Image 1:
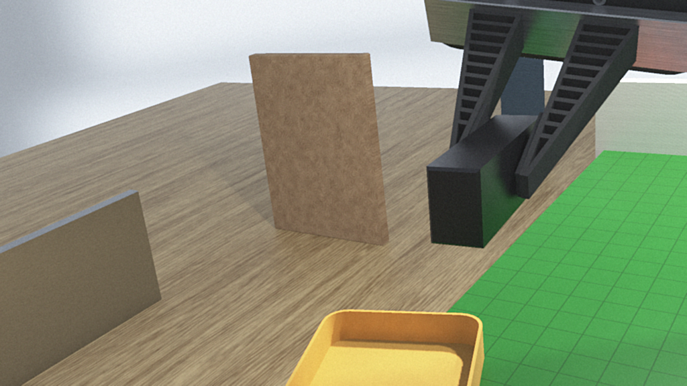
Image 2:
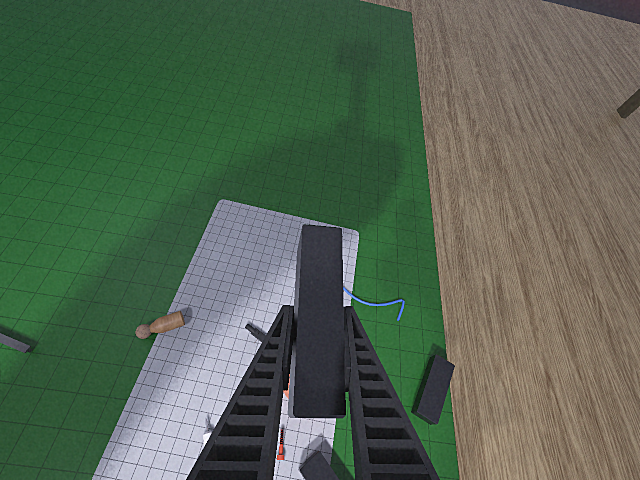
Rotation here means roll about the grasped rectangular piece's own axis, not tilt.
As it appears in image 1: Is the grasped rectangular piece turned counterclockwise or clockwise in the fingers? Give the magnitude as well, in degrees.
8.2° counterclockwise
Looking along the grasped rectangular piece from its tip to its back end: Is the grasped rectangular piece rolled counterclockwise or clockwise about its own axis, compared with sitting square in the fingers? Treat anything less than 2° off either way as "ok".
Counterclockwise
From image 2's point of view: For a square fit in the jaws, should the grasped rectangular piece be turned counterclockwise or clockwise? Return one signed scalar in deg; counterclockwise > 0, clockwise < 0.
8.2
